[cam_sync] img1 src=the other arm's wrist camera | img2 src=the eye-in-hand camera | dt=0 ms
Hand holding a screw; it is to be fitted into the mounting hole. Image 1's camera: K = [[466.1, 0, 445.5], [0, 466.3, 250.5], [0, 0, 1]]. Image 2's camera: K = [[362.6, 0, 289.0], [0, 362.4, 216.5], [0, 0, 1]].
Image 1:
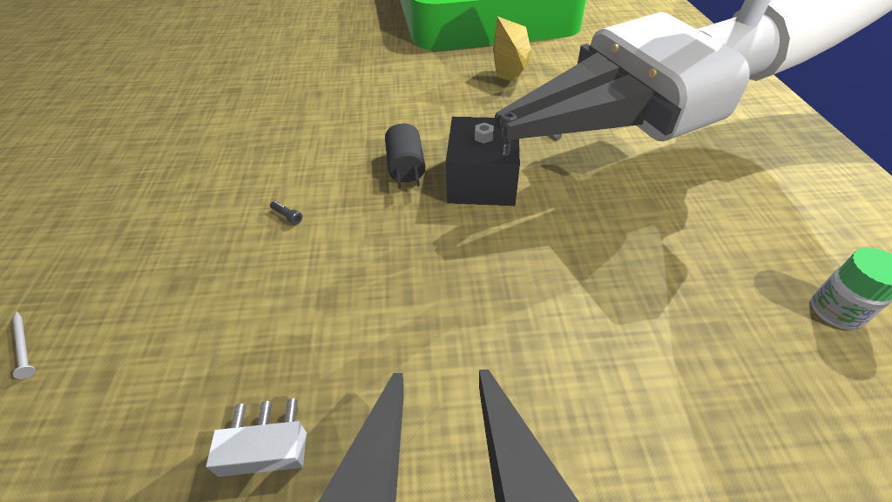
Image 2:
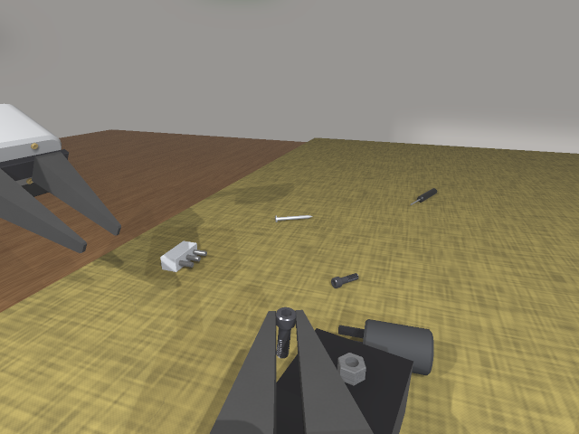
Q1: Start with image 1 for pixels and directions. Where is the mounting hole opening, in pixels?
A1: (484, 127)
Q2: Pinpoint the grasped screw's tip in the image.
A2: (504, 153)
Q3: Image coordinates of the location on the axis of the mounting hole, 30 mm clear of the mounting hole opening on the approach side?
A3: (486, 85)
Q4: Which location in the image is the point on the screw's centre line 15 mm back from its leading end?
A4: (507, 130)
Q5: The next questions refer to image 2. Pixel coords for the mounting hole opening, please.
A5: (351, 362)
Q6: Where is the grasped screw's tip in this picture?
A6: (282, 354)
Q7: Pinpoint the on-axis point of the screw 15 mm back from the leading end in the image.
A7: (284, 329)
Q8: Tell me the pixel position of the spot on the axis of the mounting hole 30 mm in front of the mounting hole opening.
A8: (356, 308)
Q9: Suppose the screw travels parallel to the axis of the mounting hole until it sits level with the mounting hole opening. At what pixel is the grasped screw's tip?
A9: (282, 357)
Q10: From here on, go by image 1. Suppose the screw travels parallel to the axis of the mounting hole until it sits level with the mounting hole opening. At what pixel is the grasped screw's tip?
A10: (504, 155)
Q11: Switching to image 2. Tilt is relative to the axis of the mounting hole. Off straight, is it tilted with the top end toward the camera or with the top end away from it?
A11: Top toward
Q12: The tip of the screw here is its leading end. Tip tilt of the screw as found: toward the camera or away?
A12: As found, the tip is tilted 4° away from the camera.
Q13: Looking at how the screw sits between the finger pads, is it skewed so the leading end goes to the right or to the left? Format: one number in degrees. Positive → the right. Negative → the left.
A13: -6
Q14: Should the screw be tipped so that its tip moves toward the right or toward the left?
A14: Its tip should move toward the right.
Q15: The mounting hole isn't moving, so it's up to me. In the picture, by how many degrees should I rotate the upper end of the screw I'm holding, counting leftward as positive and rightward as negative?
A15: 4°
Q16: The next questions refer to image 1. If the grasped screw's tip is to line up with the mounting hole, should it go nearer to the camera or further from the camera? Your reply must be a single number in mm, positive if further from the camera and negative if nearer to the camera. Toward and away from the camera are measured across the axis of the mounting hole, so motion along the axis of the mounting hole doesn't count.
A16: 30.0
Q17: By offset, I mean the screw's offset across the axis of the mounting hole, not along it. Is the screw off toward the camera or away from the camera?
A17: toward the camera
